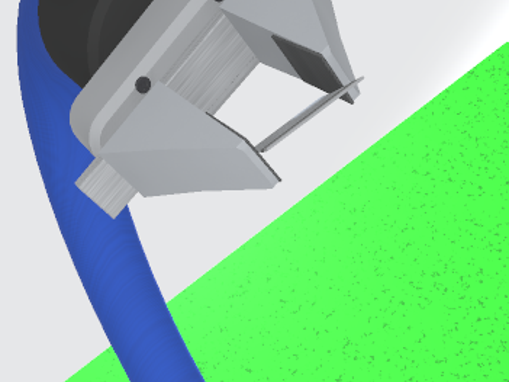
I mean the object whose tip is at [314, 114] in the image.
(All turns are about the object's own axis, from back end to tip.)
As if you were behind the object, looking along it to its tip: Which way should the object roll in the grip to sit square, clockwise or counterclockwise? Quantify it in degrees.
Clockwise, 12°
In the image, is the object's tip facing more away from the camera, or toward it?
Toward
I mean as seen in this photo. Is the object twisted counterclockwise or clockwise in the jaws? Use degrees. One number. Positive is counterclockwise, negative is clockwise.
-12
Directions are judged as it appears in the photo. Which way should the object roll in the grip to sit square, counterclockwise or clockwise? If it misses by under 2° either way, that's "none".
Counterclockwise
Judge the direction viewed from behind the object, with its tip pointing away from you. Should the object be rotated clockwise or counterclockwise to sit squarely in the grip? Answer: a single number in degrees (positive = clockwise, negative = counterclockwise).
12
